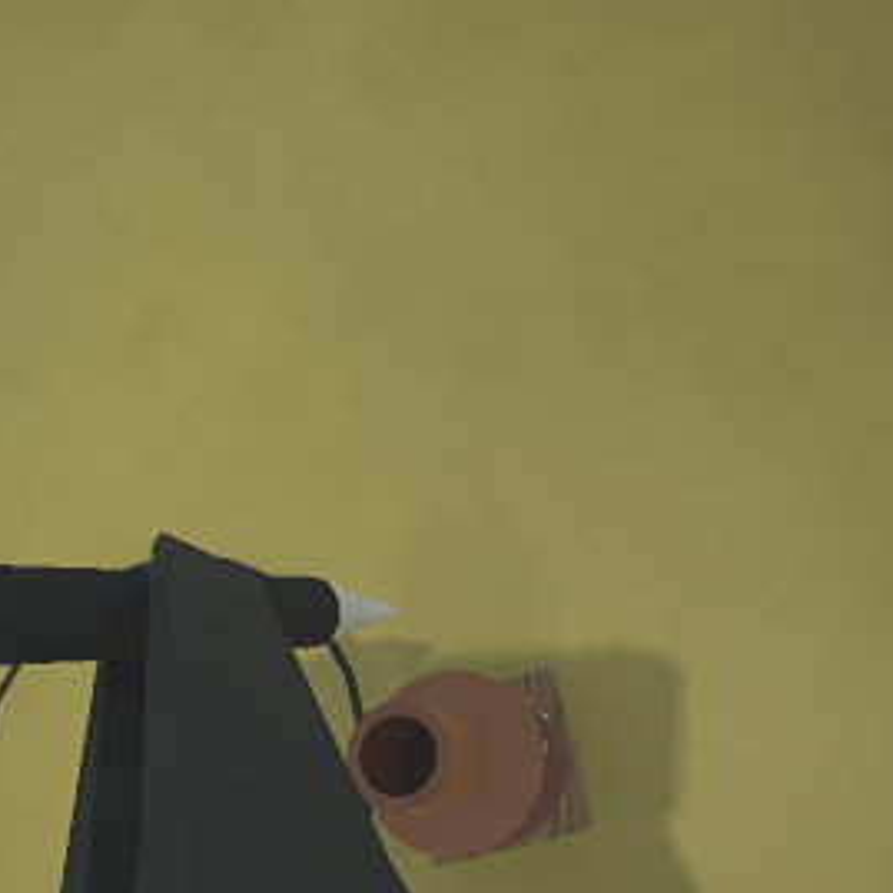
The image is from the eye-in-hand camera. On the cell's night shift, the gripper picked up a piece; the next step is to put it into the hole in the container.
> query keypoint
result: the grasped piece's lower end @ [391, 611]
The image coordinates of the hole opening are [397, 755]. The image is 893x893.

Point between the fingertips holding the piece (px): [179, 594]
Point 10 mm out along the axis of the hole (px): [380, 753]
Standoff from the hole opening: 2.9 mm
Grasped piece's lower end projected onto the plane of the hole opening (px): [396, 614]

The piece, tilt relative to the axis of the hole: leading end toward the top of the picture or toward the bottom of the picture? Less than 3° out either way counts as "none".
Up

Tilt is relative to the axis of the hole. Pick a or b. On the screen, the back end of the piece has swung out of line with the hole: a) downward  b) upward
a

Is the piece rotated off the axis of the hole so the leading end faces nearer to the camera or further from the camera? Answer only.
Nearer

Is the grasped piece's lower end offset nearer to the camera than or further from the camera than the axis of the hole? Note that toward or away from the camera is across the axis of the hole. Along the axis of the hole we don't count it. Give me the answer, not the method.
Further

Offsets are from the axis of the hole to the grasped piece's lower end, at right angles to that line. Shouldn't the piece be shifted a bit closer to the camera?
Yes
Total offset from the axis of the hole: 27.6 mm
